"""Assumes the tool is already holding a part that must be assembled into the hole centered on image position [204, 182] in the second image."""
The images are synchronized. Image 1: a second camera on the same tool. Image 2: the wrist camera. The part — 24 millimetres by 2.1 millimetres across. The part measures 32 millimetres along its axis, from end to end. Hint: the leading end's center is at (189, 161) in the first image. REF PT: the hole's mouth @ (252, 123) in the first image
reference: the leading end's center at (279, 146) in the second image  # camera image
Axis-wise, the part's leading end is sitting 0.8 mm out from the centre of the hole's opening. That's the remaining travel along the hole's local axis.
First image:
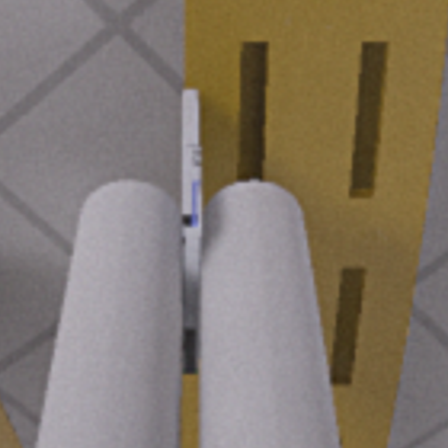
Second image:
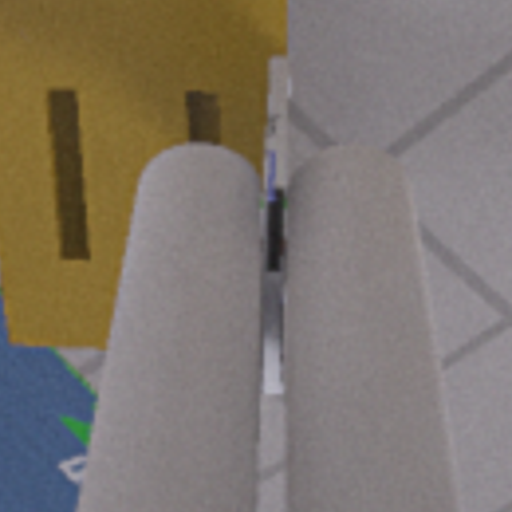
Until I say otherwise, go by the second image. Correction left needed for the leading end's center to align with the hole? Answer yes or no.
Yes
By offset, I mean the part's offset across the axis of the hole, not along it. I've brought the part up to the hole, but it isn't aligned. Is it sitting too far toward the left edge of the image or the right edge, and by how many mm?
The right edge, 8.8 mm
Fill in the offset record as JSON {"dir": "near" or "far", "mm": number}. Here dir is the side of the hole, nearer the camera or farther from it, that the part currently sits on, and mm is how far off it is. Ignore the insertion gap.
{"dir": "near", "mm": 6.3}
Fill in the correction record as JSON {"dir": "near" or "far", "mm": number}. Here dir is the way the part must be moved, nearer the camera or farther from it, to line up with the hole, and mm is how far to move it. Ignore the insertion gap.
{"dir": "far", "mm": 6.3}
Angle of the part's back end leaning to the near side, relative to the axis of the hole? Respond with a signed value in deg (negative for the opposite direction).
3
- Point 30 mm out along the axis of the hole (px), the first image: (265, 241)
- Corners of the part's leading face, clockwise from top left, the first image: (182, 89), (197, 89), (195, 226), (181, 226)
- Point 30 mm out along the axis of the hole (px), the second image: (188, 340)
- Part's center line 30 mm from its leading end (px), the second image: (273, 291)
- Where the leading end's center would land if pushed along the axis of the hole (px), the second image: (279, 143)
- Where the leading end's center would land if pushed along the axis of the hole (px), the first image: (189, 158)
